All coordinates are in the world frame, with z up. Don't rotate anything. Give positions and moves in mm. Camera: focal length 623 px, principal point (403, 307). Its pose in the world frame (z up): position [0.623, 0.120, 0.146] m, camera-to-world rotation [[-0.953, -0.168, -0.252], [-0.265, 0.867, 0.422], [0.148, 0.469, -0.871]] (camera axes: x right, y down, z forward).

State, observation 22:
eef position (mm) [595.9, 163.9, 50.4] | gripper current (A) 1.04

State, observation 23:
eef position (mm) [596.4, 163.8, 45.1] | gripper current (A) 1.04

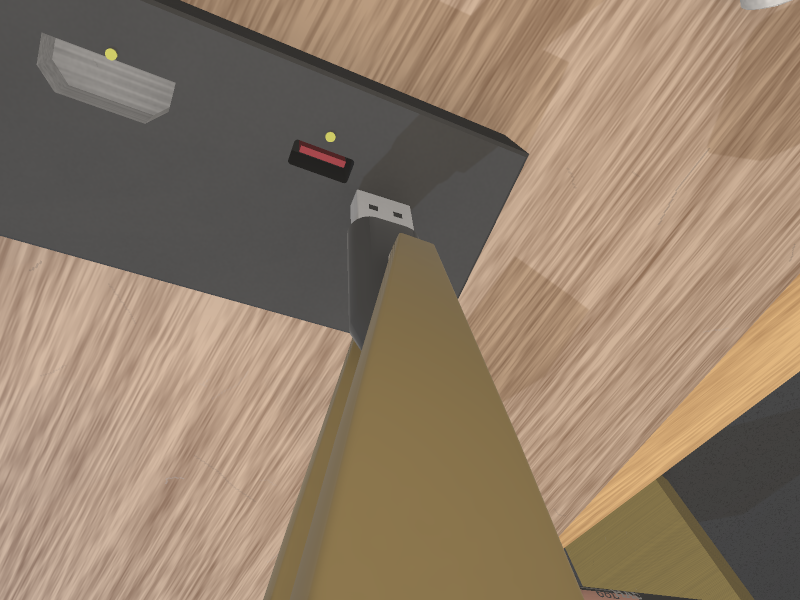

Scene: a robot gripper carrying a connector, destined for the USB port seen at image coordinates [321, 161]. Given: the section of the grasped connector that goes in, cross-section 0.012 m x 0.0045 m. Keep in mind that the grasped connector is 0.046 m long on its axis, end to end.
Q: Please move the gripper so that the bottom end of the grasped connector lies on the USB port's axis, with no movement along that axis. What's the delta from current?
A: [13.8, -6.0, 0.0]
